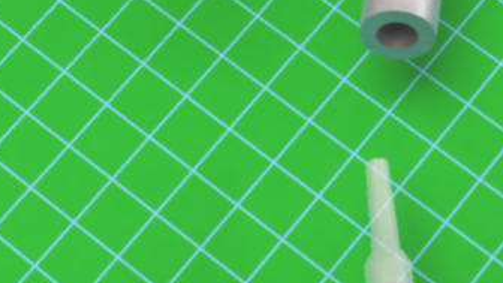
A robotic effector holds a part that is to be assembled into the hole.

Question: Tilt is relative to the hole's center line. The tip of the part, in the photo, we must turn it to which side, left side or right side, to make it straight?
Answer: right
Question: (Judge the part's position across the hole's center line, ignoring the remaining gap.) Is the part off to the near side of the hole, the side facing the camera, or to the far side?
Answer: far
